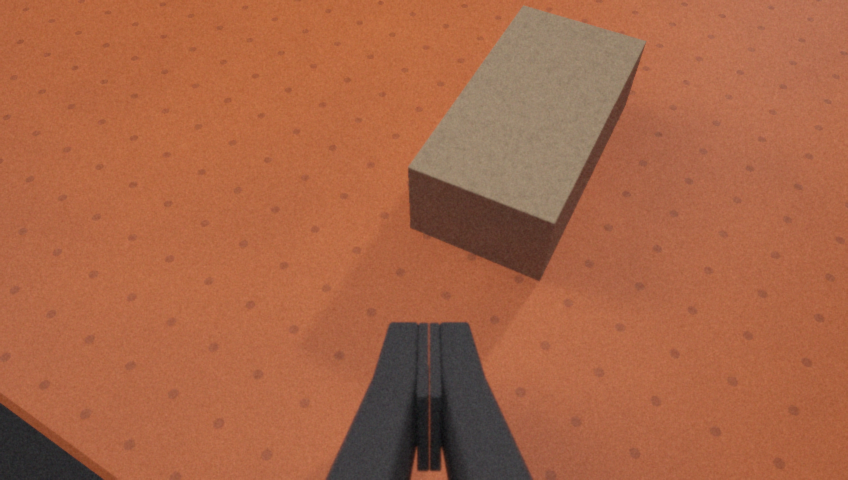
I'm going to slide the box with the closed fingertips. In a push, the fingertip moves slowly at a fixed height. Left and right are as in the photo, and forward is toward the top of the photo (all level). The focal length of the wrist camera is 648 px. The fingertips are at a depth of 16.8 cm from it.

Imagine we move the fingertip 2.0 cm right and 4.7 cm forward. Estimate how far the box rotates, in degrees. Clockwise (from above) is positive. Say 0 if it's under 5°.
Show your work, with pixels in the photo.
The push goes from (429, 355) to (494, 211).
In the photo, it goes mostly up.
The center of mass is at (530, 132).
The push's line passes through the center of mass.
Pushing up, through the center of mass, slides it with almost no turn.
Answer: 0

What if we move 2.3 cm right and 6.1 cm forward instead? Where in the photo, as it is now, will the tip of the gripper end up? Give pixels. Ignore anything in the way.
(500, 177)

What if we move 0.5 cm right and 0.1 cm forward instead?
(446, 352)
